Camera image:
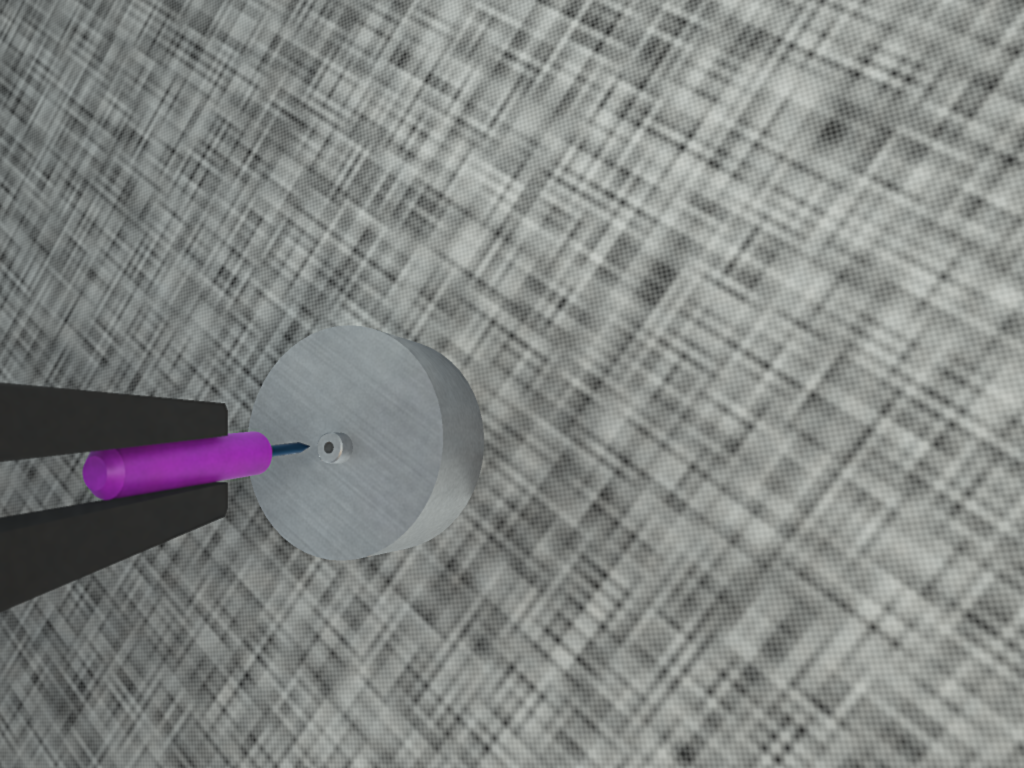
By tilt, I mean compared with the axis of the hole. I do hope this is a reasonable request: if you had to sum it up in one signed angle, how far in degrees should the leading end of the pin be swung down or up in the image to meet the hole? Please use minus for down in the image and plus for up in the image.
-6°
